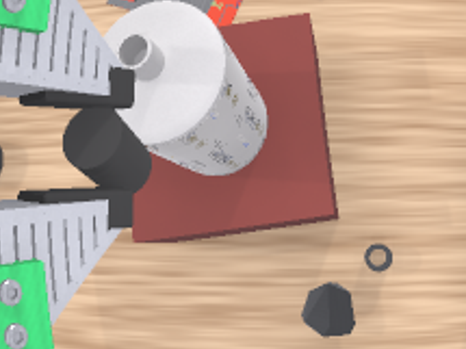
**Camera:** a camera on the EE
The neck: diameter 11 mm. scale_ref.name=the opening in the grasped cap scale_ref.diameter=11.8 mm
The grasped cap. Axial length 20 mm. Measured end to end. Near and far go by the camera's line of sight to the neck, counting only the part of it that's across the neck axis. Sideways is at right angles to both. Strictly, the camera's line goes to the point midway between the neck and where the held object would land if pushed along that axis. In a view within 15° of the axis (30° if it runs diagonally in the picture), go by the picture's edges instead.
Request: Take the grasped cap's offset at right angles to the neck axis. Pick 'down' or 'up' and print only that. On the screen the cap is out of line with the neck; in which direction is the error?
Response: down

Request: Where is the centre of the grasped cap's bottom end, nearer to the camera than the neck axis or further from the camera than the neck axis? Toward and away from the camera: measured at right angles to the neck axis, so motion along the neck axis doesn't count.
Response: Nearer

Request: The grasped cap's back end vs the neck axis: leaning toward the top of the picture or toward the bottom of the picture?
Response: Up

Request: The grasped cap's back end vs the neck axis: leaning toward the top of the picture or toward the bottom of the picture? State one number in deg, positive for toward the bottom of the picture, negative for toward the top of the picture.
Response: -12
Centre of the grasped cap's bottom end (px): (124, 168)
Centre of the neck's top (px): (133, 50)
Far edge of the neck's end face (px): (119, 42)
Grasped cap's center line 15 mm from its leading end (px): (101, 145)
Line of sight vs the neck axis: 31°
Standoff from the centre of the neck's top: 3.6 mm
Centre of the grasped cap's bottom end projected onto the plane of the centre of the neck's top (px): (130, 170)
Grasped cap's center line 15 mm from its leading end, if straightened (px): (99, 159)
